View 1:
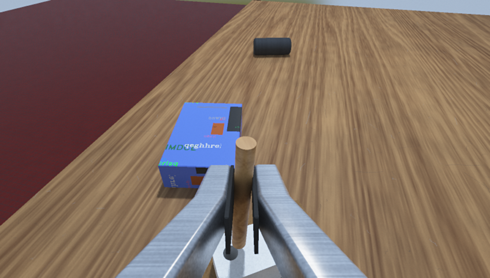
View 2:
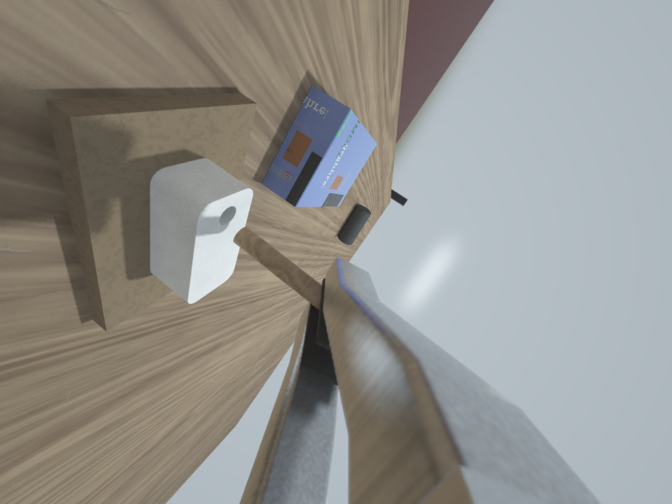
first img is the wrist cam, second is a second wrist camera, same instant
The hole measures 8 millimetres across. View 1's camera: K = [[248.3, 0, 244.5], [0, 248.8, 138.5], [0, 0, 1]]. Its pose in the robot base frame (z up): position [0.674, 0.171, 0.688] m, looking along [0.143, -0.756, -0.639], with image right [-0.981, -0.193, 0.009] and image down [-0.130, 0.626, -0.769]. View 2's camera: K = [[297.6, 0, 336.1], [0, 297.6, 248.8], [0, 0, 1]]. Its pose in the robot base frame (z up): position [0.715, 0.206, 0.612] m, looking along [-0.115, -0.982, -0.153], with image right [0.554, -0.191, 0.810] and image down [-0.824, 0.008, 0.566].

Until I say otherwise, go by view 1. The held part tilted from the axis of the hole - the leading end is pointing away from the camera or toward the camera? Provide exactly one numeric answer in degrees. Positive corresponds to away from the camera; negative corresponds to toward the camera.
-1.0
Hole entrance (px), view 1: (230, 252)
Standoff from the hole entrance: 6.3 mm
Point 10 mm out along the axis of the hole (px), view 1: (230, 243)
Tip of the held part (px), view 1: (238, 242)

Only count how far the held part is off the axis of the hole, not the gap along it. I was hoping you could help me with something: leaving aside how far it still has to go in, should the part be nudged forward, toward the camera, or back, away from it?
forward

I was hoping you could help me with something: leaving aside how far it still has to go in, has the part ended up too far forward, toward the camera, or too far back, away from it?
back
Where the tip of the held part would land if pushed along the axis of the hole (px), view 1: (238, 248)
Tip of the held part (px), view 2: (240, 234)
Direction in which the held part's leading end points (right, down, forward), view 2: [-0.79, -0.60, 0.12]

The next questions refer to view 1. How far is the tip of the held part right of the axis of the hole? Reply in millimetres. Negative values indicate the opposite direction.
4.5

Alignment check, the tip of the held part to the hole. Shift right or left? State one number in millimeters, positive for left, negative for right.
4.5

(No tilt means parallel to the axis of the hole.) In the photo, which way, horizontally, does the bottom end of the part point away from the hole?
Left

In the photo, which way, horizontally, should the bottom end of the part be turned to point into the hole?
Right
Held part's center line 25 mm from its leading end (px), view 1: (240, 213)
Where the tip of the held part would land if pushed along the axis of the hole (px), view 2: (227, 225)
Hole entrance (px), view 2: (227, 215)
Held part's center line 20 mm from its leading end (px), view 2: (283, 268)
